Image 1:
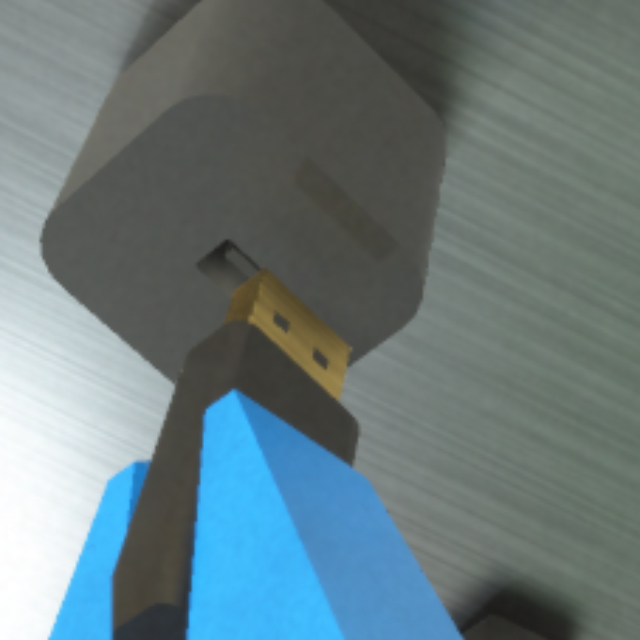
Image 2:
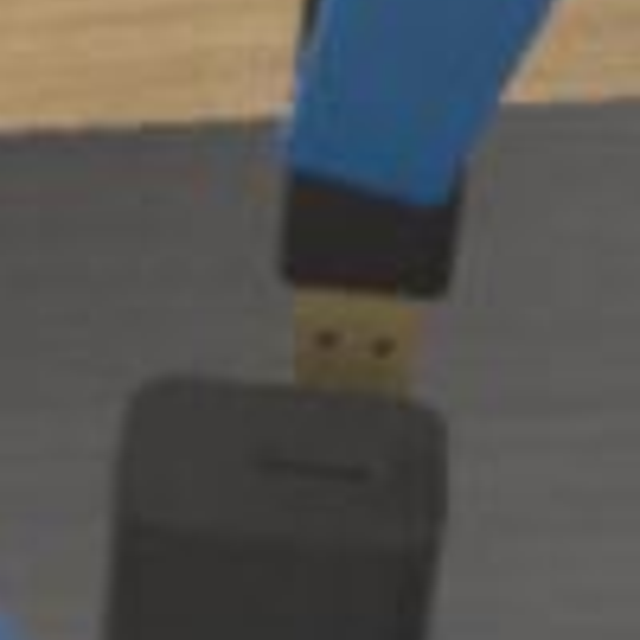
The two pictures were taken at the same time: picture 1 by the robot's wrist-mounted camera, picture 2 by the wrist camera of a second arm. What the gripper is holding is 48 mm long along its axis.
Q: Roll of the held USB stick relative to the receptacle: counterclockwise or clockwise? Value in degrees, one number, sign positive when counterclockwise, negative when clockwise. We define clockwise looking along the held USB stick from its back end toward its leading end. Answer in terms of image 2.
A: -1
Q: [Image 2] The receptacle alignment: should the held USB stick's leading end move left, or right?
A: left
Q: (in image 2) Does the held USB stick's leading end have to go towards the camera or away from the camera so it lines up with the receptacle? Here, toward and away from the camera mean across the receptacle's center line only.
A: towards
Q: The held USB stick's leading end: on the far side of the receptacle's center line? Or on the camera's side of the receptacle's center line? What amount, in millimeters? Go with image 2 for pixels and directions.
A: far side, 4.6 mm
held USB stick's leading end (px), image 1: [292, 319]
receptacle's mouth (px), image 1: [255, 292]
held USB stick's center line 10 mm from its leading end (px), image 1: [276, 379]
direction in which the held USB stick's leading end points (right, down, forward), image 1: [0.17, -0.58, 0.80]
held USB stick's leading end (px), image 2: [350, 383]
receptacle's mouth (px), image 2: [319, 461]
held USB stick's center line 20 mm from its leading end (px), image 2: [371, 201]
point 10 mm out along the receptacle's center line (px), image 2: [329, 374]
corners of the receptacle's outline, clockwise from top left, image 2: [257, 442], [384, 455], [382, 481], [254, 467]
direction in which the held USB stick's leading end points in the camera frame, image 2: [0.02, 0.85, 0.53]
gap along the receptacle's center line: 6.7 mm
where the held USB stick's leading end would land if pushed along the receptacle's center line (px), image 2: [343, 440]
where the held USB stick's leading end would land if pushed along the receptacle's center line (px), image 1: [302, 281]
